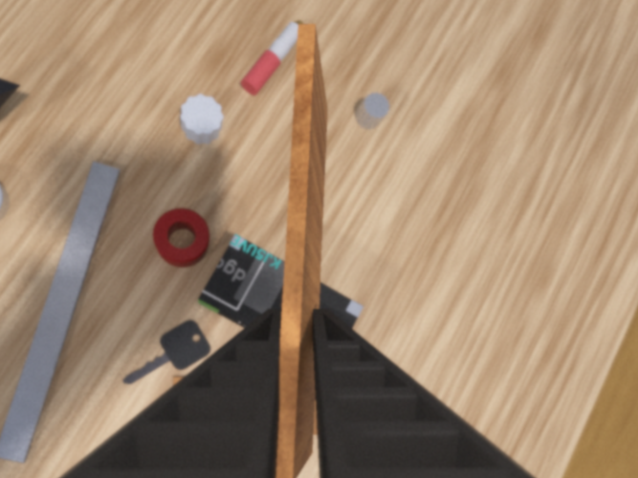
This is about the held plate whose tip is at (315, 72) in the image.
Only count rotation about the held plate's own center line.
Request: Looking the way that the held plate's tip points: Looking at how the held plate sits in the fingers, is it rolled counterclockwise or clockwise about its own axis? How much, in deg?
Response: Counterclockwise, 7°
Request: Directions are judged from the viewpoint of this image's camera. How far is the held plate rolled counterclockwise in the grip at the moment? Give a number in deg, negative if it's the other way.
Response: +7
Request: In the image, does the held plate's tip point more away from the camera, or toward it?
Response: Away
